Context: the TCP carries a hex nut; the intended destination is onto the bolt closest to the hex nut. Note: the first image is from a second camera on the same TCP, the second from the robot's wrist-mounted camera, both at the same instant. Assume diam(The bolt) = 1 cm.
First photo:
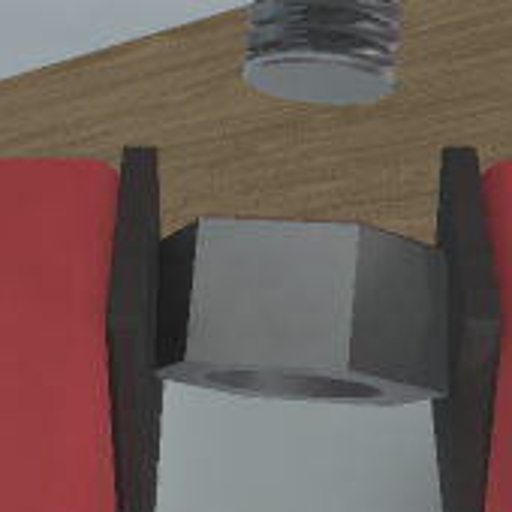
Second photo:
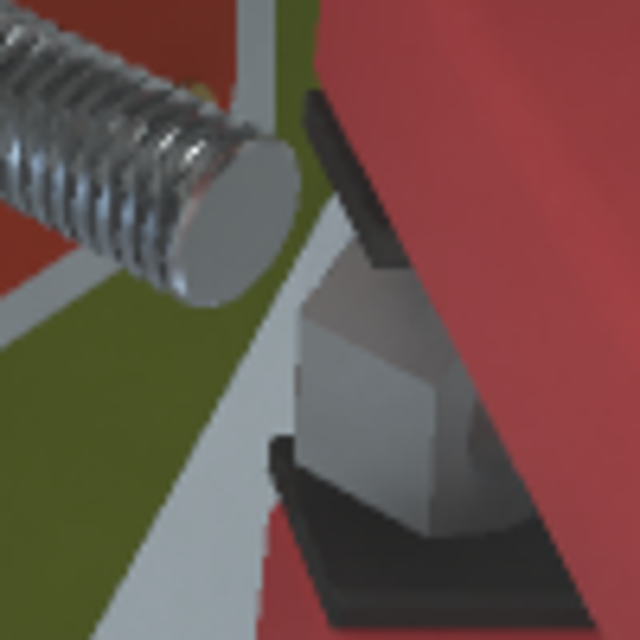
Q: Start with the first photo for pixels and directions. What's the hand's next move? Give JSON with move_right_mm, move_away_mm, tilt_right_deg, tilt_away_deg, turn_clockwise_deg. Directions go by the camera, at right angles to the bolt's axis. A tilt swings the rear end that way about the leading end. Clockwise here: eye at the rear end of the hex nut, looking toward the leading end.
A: {"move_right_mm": 0.1, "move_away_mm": 0.1, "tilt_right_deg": 0, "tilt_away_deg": 0, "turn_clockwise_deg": 0}
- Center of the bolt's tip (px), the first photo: [319, 84]
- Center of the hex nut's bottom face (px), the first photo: [305, 244]
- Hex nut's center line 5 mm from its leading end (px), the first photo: [298, 326]
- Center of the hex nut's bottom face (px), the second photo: [398, 310]
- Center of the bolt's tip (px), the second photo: [241, 225]
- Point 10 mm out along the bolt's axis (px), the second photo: [397, 307]
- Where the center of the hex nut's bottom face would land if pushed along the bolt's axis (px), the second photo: [240, 226]
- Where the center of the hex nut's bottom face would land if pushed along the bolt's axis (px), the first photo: [318, 84]
